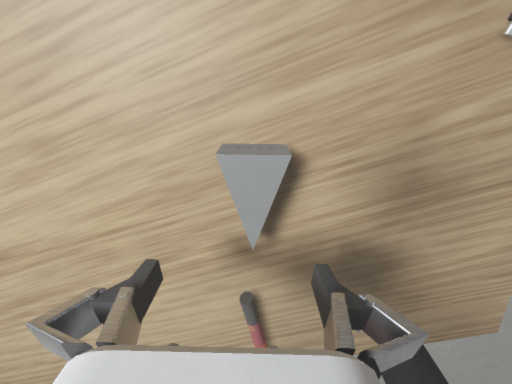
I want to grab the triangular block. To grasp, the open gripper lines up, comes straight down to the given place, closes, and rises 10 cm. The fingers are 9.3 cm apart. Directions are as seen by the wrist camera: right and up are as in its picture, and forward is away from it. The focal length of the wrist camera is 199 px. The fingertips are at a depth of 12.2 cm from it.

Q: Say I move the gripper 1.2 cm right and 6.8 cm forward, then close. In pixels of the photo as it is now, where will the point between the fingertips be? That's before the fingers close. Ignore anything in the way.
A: (257, 243)

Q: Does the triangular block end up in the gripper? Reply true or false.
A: false

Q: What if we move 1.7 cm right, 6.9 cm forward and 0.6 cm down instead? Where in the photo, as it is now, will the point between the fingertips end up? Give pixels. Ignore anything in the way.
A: (261, 249)

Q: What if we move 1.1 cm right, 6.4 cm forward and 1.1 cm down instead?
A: (255, 255)
